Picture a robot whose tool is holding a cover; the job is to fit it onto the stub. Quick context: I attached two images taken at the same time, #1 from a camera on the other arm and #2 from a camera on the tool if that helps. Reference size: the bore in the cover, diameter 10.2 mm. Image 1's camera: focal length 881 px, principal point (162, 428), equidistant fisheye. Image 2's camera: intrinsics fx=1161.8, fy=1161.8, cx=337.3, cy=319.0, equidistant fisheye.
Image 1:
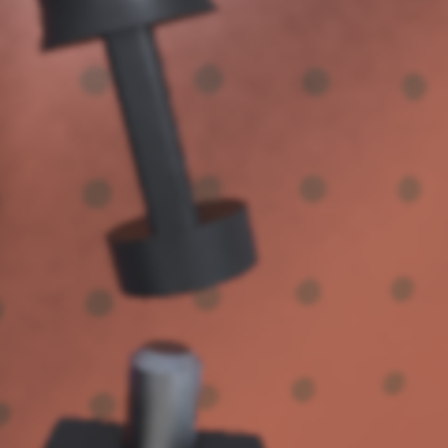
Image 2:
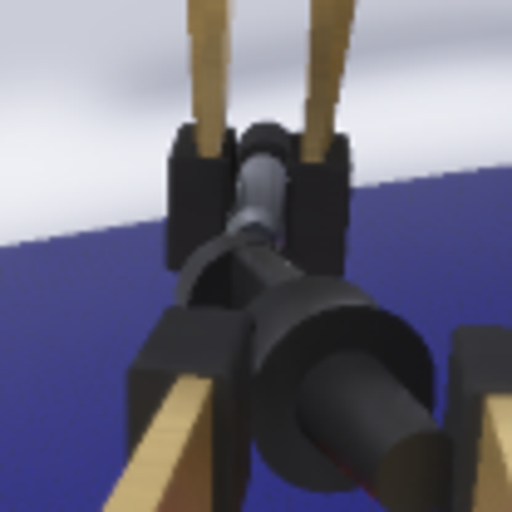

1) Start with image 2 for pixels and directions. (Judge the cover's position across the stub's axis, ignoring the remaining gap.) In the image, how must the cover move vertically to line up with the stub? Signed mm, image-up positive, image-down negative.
+6.3 mm

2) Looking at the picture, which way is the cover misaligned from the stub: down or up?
Down

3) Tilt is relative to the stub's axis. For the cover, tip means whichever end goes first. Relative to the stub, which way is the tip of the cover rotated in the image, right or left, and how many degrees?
Left, 18 degrees

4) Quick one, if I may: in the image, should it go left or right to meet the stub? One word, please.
right
